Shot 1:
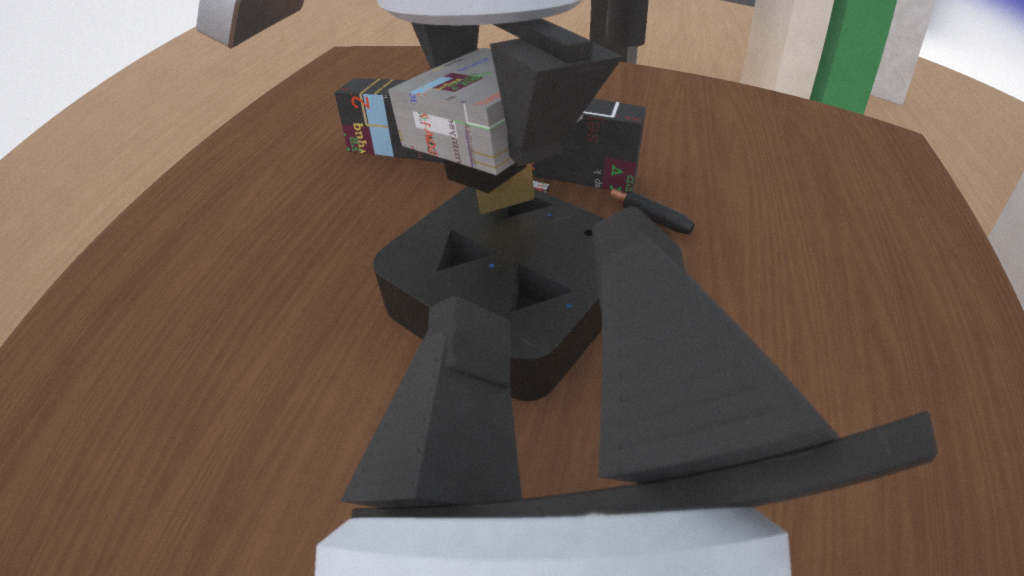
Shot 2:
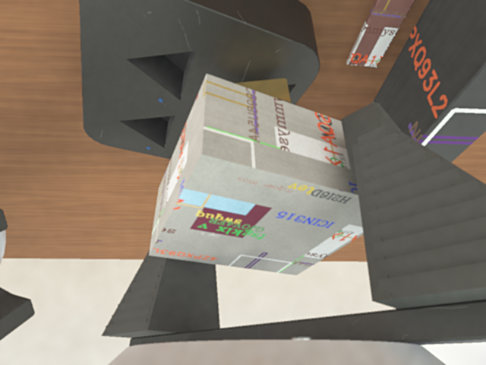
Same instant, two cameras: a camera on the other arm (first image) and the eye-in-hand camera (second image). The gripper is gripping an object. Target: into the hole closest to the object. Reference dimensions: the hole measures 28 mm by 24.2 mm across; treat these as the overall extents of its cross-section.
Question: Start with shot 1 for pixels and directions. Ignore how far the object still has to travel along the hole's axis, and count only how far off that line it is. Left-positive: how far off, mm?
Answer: 8.7 mm

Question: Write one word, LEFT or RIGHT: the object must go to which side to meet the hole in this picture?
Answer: RIGHT

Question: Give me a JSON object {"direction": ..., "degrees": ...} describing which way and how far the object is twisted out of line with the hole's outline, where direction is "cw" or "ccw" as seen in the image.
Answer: {"direction": "cw", "degrees": 2}

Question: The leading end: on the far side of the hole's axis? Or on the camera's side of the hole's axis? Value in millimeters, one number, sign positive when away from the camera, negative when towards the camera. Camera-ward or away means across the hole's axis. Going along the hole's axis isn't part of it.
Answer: -2.8

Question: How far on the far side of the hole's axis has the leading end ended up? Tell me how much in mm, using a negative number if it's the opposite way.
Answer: -2.8

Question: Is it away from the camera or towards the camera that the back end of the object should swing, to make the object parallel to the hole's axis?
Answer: Towards

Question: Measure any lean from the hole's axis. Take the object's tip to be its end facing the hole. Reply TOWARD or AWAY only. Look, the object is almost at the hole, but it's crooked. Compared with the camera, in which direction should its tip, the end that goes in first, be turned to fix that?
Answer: AWAY

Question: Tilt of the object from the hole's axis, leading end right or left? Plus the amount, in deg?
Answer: Right, 5 degrees

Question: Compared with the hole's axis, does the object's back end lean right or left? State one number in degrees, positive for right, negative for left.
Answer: -5
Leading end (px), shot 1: (502,199)
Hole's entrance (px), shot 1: (520,202)
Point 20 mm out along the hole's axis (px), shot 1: (520,168)
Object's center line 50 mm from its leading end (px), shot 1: (488,101)
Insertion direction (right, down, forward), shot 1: [0.03, 0.70, 0.72]
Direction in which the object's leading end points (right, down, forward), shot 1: [0.11, 0.73, 0.68]
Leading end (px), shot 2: (253,96)
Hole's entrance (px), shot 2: (264,101)
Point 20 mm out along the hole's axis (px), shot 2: (266,136)
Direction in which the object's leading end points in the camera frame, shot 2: [-0.03, -0.81, 0.58]
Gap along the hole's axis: 4.6 mm
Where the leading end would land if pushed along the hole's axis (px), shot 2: (253,88)
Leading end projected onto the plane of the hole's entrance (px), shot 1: (502,206)

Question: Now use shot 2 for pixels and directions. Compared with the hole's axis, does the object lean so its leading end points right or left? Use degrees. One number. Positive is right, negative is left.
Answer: -2
